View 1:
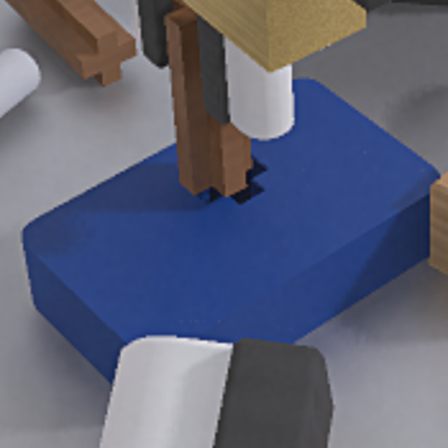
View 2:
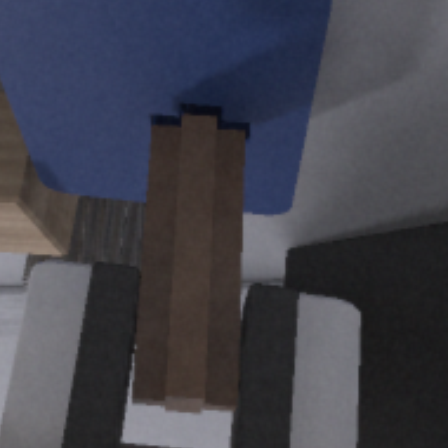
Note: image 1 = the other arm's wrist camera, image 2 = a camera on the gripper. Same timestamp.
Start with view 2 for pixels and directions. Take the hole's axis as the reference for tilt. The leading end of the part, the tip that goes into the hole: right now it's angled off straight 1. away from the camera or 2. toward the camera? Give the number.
2

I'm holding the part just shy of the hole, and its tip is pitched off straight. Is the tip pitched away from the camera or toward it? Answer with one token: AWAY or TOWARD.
TOWARD

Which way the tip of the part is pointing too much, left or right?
It points too much to the left.

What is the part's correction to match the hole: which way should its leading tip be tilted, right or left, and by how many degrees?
Right, 3.8 degrees

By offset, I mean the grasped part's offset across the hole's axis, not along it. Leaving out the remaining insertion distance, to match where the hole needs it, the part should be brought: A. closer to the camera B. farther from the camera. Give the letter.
B

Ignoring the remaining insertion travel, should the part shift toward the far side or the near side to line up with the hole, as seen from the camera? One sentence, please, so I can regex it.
It should shift toward the far side.

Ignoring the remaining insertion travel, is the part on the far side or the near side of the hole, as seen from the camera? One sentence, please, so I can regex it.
It is on the near side.
